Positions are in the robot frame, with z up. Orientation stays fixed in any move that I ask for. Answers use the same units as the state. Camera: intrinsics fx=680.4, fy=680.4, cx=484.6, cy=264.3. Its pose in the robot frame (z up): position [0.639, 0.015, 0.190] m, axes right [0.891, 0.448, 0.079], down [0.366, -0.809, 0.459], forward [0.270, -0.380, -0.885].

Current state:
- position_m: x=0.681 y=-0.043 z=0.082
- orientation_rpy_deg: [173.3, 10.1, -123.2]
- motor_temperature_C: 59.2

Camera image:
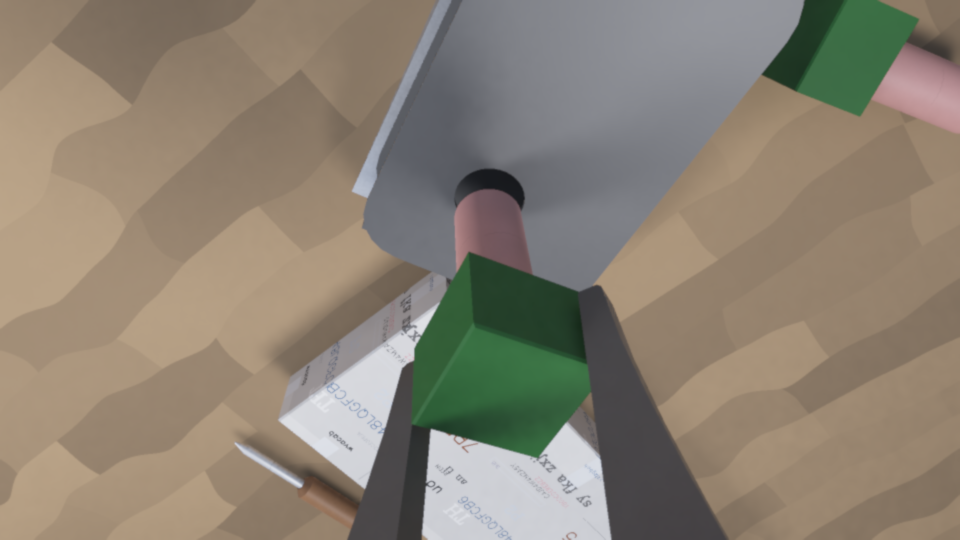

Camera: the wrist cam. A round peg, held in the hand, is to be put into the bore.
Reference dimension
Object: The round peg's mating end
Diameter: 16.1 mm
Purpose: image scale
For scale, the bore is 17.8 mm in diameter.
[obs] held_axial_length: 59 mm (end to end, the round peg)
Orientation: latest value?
[173.3, 10.1, -123.2]
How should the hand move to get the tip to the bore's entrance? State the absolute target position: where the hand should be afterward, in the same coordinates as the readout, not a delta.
x=0.682 y=-0.042 z=0.074
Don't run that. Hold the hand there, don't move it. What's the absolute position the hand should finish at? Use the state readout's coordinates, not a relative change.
x=0.681 y=-0.043 z=0.082
